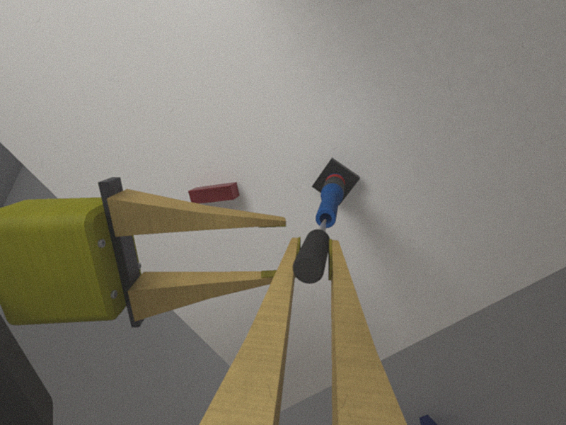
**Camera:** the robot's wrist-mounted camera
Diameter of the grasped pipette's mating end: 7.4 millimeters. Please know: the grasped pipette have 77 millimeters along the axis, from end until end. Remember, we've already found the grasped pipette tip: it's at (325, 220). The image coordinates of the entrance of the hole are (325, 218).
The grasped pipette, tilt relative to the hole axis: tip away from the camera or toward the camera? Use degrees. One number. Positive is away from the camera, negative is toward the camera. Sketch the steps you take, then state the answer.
If it were straight, the grasped pipette would be seen about 20° from end-on
It's seen about 14° from end-on
Its tail end leans 20 - 14 = 6° toward the camera, so its tip points away from the camera
Final answer: 6

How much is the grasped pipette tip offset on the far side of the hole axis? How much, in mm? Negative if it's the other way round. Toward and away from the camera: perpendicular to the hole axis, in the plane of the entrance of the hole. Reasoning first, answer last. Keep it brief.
Tip at (325, 220), hole at (325, 218)
Gap along the axis ≈ 3.3 mm
Pushed straight in, it lands at (325, 218)
Its miss has a component of 0.2 px toward the camera
Scale that way ≈ 1.46 px/mm
Offset = 0.2 / 1.46 = 0.1 mm
Final answer: -0.1

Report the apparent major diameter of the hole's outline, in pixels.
12 px

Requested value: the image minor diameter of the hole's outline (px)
11 px

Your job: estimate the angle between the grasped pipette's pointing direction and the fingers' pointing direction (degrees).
24°

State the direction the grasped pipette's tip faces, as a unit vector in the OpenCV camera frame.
[0.23, -0.21, 0.95]
